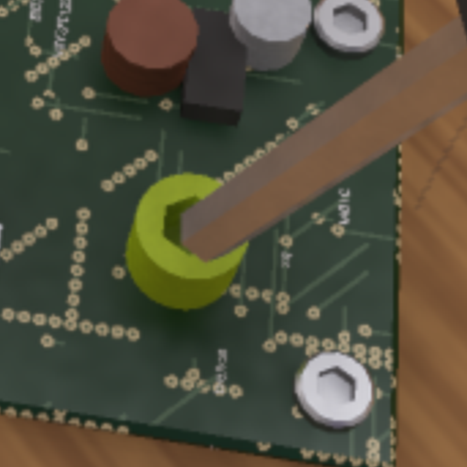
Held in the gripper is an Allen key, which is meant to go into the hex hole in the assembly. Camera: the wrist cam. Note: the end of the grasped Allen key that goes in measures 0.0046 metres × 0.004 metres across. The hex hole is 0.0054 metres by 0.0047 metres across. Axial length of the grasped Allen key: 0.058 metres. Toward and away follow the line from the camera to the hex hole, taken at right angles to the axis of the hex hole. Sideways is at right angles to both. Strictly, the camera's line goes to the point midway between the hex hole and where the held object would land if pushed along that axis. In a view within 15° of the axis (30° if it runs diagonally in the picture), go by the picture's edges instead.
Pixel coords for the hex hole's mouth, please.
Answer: (192, 225)
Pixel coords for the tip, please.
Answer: (203, 235)
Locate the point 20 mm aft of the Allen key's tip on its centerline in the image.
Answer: (346, 137)
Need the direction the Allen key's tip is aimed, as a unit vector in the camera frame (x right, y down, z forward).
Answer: [-0.35, 0.45, 0.82]
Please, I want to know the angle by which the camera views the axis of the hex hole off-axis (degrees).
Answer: 25.7
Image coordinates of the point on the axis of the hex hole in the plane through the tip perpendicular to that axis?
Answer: (214, 168)
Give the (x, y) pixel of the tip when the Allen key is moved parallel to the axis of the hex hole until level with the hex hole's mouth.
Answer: (182, 289)
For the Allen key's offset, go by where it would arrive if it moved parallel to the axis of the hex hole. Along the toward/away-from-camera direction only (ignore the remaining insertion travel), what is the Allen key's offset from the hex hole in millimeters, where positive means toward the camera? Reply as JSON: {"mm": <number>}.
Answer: {"mm": 5.5}
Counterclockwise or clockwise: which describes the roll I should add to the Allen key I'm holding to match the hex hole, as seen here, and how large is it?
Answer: Clockwise, 4.6°.
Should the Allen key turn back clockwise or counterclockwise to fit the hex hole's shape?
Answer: clockwise
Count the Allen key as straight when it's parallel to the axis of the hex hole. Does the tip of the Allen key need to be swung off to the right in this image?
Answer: Yes.
